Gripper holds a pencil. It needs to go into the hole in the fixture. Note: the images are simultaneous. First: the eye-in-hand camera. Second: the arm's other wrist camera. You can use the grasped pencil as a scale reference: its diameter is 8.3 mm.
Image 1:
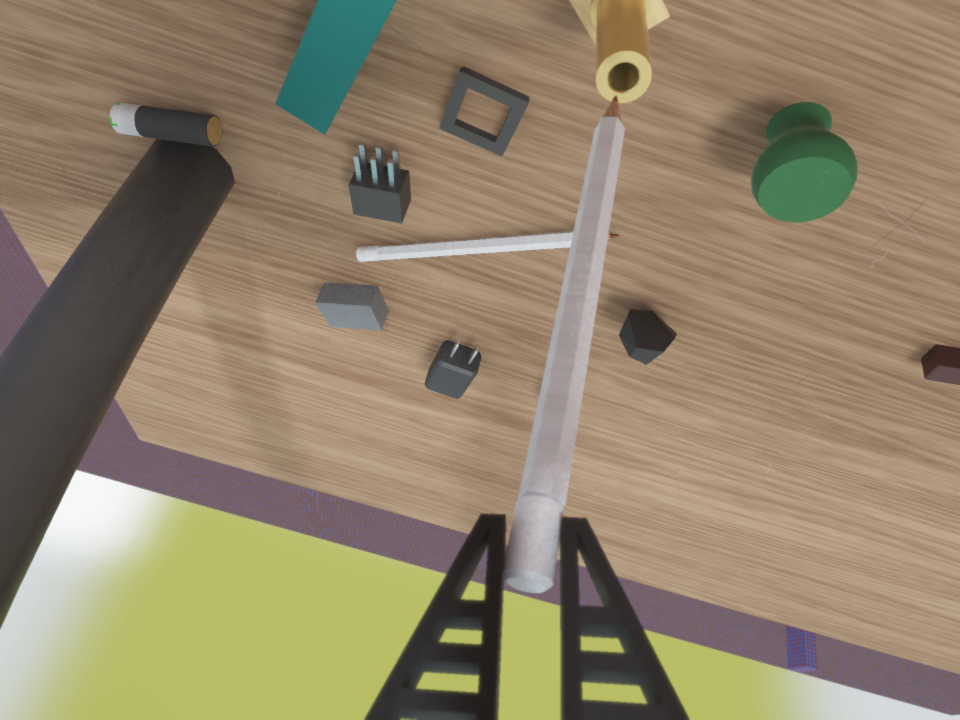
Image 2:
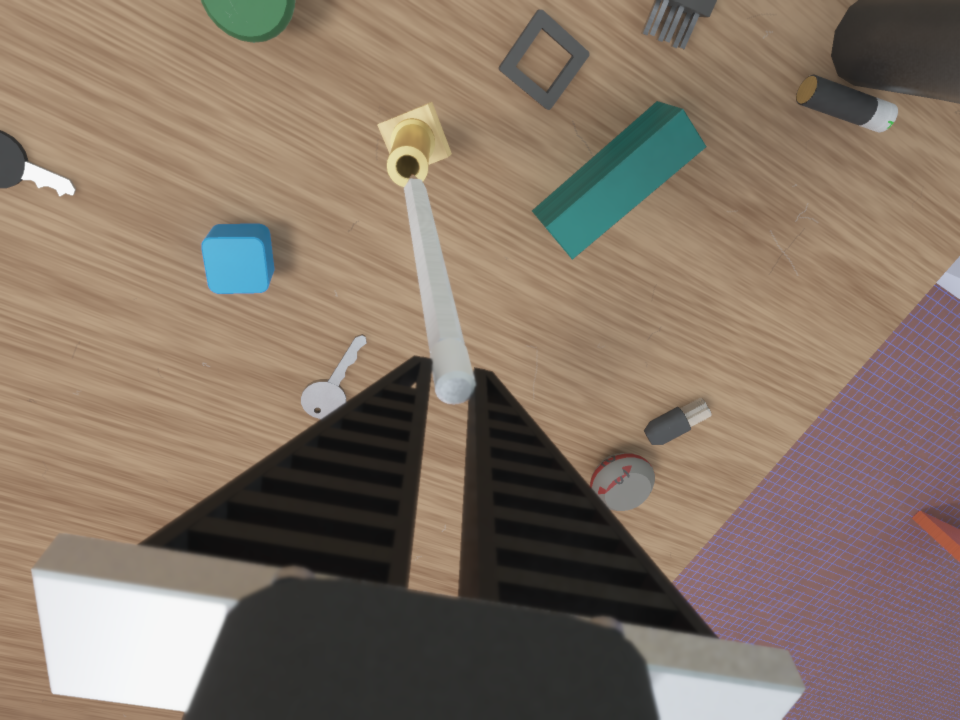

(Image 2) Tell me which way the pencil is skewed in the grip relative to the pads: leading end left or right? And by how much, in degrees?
9° left
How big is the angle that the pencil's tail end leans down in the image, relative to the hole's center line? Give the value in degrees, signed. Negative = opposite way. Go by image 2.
2
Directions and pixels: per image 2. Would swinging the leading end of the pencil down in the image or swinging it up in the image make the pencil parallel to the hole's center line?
Down
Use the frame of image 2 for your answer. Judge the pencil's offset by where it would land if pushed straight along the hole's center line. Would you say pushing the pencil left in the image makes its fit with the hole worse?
No
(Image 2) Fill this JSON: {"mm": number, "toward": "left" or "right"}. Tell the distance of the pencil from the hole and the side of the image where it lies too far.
{"mm": 2, "toward": "right"}
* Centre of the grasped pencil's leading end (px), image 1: [615, 96]
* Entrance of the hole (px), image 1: [623, 77]
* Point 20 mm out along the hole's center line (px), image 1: [625, 114]
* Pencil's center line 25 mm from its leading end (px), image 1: [606, 145]
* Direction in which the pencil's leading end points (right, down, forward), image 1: [0.22, -0.77, 0.59]
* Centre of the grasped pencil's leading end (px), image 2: [412, 174]
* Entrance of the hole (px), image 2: [407, 167]
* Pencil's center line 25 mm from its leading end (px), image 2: [416, 195]
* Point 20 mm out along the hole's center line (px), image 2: [404, 180]
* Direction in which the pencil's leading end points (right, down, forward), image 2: [-0.15, -0.54, 0.83]
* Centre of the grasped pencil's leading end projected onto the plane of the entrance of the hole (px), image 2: [413, 168]
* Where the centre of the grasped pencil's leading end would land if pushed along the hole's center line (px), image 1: [615, 78]
